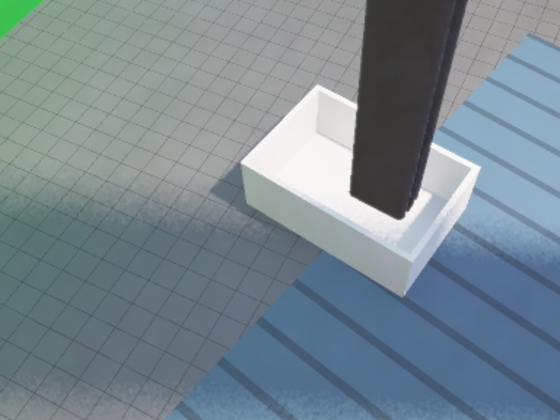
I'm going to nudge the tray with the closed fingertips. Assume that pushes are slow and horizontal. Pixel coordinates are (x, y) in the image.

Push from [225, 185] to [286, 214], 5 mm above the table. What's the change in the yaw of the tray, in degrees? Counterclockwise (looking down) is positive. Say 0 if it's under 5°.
14
